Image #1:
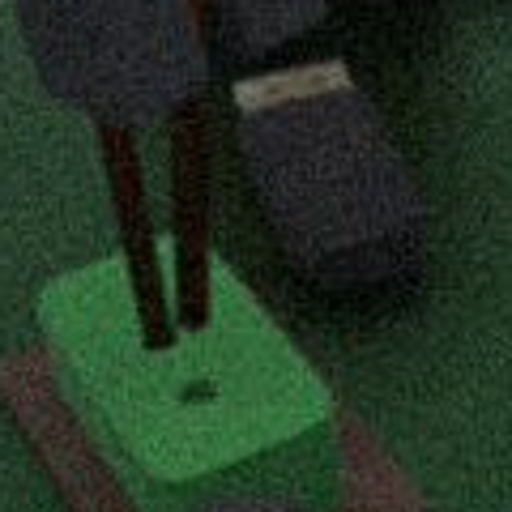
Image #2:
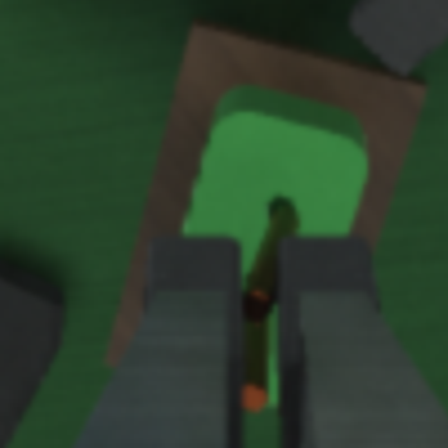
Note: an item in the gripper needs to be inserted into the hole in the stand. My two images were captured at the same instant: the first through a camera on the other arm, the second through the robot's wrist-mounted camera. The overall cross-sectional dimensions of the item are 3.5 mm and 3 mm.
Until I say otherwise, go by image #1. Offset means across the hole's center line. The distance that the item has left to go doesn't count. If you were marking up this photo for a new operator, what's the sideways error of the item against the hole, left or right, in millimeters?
Right, 0.9 mm
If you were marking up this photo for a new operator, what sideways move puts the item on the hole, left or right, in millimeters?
Left, 0.9 mm
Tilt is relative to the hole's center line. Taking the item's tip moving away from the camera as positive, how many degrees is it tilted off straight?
4°
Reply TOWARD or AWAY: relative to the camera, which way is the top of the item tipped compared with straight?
TOWARD
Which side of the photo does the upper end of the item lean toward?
The right.
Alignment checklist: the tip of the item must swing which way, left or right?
right
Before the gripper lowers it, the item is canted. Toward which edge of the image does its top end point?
Right
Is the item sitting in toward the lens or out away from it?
in
